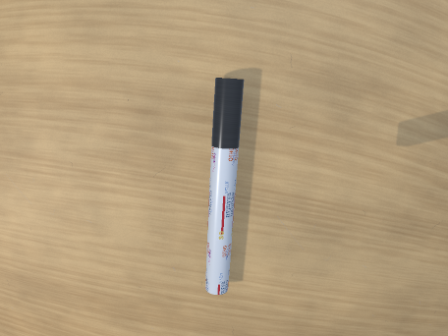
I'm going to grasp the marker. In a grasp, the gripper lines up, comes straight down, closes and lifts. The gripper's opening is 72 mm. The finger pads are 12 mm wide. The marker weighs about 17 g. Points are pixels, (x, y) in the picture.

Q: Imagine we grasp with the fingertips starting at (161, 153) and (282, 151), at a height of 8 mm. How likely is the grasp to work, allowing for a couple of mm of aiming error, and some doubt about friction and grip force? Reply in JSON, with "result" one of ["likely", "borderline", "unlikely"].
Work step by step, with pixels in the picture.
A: Way in: clear.
The fingers overlap it by 8 mm from their tips.
Width at the pads: 16 mm
Once gripped, the pads press on it head-on.
Weight: about 17 g
Center of mass: (222, 193), 28 mm horizontally from the middle of where it's gripped
The pads can hold that.
Answer: {"result": "likely"}
